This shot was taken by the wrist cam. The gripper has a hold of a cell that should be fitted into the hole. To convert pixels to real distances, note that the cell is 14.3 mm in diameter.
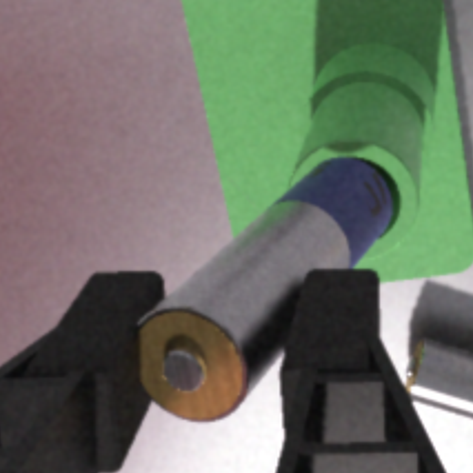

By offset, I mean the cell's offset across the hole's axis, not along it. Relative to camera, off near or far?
Near
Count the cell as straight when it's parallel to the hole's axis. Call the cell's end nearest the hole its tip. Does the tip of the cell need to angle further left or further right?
Further left
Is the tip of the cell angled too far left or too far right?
Too far right
